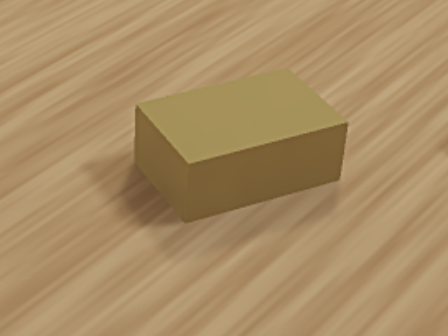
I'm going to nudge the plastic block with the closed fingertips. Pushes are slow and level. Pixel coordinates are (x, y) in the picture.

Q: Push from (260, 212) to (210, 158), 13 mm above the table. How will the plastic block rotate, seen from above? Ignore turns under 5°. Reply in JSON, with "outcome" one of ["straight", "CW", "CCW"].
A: {"outcome": "CW"}
